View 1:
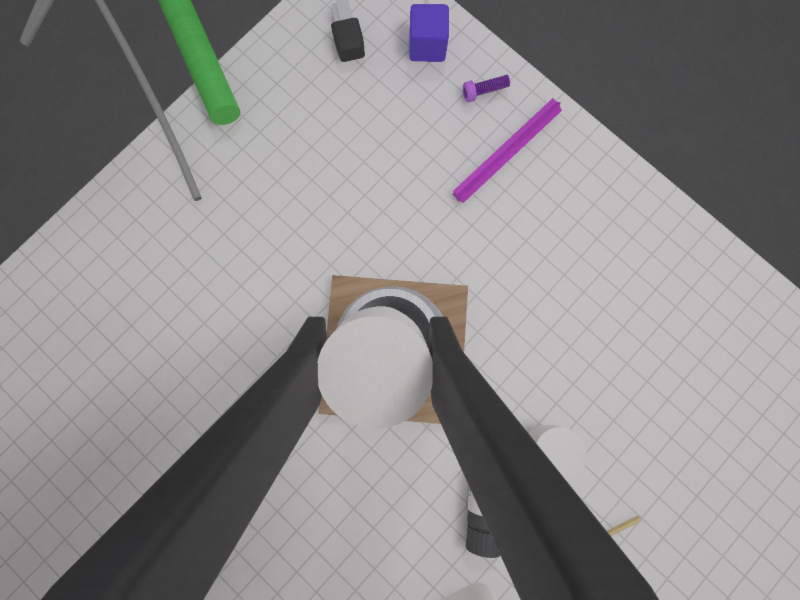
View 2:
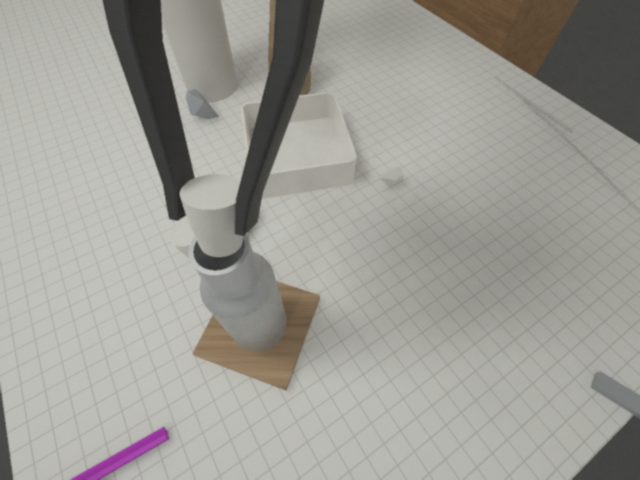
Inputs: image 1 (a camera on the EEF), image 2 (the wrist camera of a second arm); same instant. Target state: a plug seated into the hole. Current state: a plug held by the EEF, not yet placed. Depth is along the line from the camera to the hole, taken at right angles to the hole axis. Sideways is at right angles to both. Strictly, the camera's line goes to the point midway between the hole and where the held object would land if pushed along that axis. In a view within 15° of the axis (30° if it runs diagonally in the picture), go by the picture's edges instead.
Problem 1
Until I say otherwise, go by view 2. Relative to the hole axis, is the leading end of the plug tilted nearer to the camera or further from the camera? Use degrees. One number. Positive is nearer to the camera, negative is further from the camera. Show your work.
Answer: If it were straight, the plug would be seen about 34° from end-on
It's seen about 47° from end-on
Its top leans 47 - 34 = 13° further from the camera, so its leading end points nearer to the camera
Answer: +13
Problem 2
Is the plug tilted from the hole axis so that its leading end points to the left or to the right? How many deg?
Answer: 12° left
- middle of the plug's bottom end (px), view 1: (381, 339)
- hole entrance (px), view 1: (389, 338)
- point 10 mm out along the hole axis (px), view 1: (389, 336)
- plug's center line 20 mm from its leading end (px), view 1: (377, 359)
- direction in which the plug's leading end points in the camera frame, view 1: [0.01, -0.17, 0.99]
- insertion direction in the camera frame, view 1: [0.00, 0.13, 0.99]
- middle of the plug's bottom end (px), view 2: (221, 242)
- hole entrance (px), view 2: (219, 247)
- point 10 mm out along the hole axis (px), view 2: (213, 237)
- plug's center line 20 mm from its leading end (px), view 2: (216, 210)
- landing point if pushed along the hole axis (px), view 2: (224, 247)
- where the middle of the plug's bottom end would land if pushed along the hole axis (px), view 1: (382, 340)
